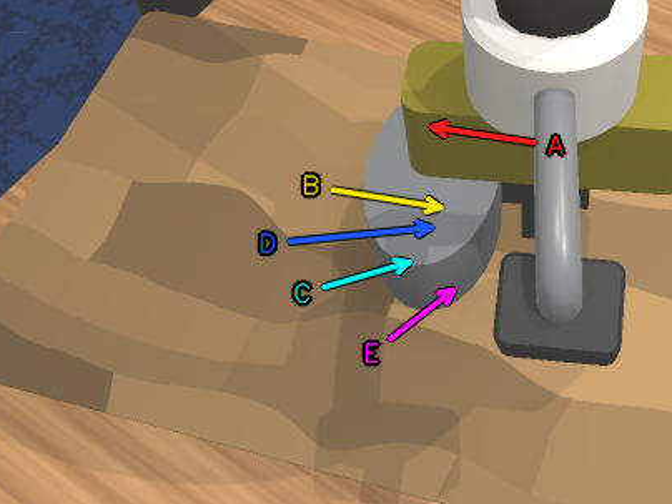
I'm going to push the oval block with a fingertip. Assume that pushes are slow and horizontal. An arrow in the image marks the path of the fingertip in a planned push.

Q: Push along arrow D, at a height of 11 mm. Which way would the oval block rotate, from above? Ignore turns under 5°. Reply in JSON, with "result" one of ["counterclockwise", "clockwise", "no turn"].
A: {"result": "counterclockwise"}
